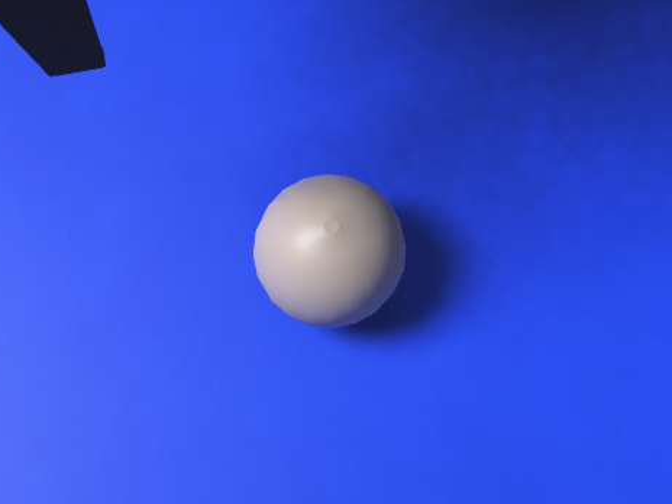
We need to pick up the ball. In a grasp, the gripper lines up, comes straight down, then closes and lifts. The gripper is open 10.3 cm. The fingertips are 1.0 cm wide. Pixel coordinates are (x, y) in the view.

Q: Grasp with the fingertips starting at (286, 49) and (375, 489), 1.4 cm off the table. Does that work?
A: Yes.
